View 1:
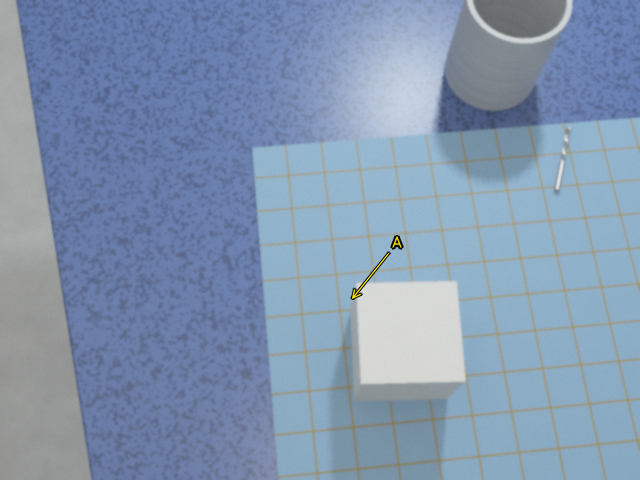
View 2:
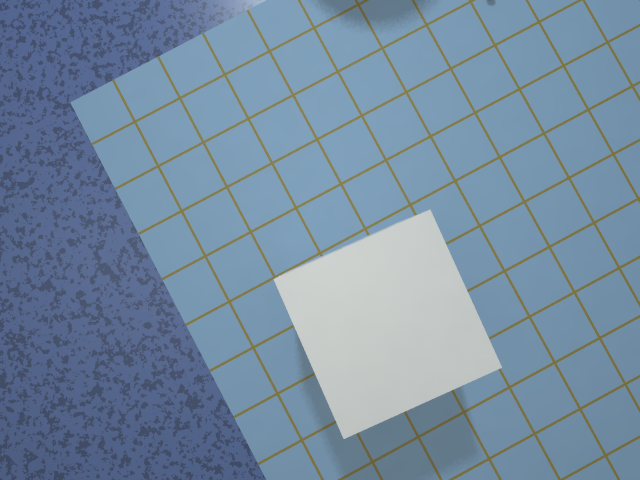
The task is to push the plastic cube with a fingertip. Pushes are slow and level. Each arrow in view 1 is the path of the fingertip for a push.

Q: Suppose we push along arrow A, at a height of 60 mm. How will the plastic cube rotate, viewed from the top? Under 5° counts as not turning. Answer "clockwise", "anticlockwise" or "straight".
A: anticlockwise
